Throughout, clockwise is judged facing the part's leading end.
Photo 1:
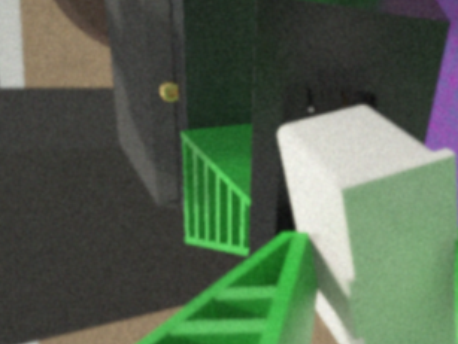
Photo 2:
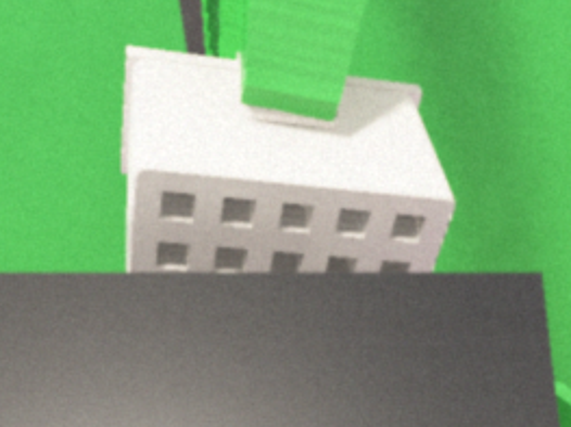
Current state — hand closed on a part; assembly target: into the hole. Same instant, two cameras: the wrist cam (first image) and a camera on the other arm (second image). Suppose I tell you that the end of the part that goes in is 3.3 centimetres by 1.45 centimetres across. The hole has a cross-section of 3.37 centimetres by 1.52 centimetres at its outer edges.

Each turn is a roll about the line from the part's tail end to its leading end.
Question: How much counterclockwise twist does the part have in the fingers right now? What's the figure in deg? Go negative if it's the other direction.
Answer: -2

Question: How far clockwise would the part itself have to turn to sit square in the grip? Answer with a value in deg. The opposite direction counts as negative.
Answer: -2
